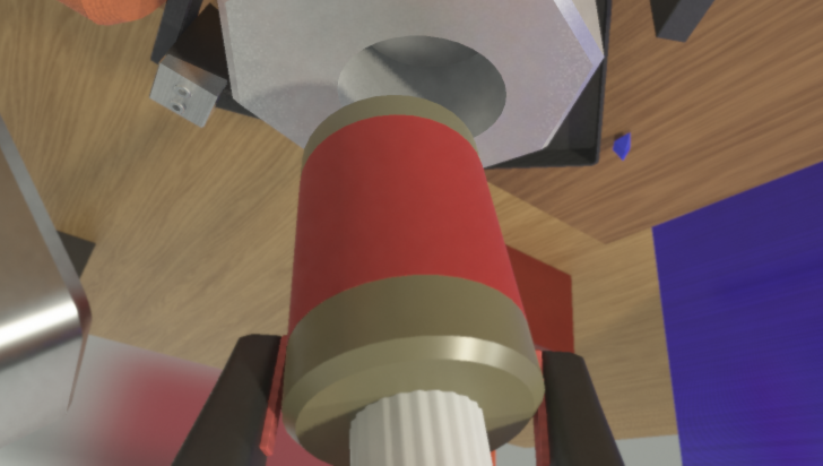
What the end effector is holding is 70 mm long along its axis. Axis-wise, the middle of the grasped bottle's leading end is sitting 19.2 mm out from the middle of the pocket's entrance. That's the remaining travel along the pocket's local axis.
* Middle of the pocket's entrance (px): (421, 98)
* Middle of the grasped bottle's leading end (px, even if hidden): (390, 164)
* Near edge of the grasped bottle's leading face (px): (391, 98)
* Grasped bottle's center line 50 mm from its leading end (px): (411, 371)
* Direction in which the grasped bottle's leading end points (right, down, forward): [-0.11, -0.67, 0.74]
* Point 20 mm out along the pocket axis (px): (417, 169)
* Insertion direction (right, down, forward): [0.05, -0.85, 0.52]
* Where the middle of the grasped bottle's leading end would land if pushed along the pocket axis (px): (397, 96)

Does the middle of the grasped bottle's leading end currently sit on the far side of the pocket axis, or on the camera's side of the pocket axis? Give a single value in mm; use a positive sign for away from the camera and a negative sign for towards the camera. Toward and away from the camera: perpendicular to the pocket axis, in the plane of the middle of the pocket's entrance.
-0.1

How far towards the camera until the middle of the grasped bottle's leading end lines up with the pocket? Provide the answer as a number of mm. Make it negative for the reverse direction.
-0.1

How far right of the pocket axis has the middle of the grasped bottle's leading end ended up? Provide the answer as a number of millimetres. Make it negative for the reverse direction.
-5.8

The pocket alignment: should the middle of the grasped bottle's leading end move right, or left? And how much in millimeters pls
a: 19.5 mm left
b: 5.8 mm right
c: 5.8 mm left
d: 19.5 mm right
b

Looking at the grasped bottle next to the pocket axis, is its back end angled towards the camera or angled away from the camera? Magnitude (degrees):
Towards, 17°

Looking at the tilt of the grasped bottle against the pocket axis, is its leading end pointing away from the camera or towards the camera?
Away

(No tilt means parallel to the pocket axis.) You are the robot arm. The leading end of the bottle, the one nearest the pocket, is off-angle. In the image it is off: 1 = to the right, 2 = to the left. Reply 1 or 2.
2
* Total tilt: 19°
